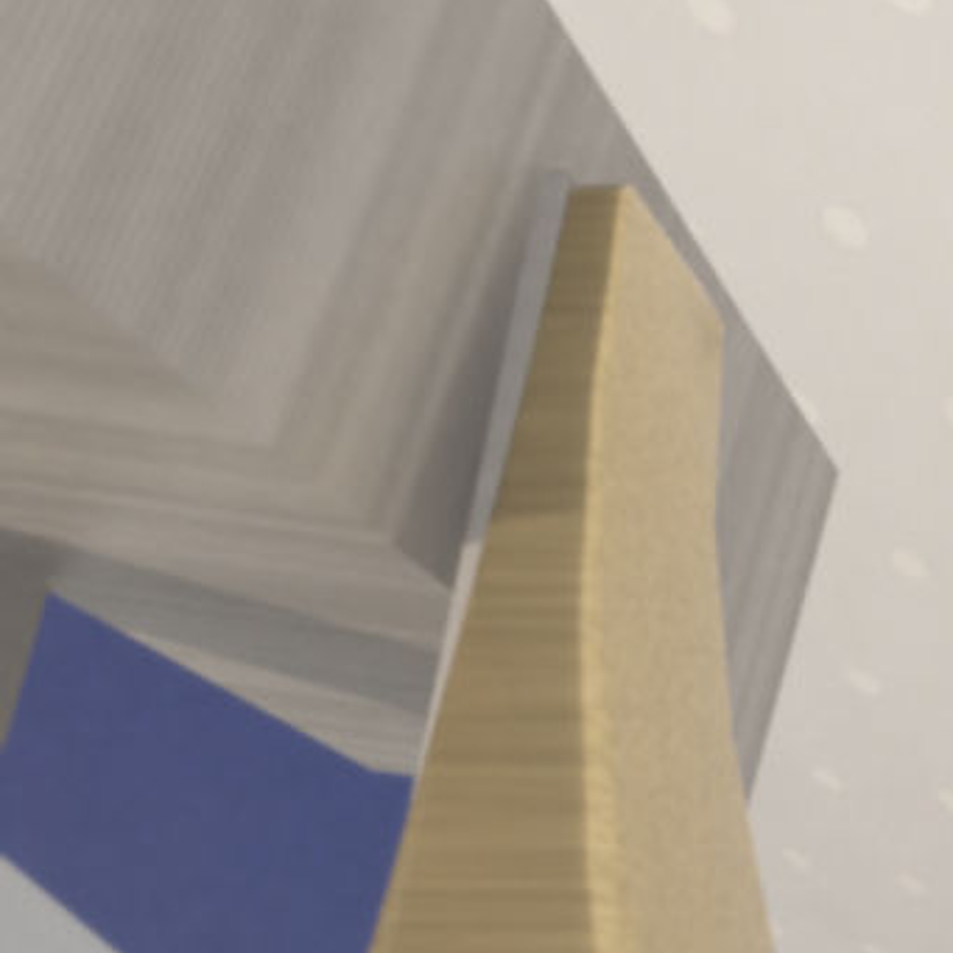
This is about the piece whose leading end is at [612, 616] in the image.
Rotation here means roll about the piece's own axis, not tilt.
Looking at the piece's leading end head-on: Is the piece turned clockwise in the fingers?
no
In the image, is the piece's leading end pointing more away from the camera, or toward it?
away
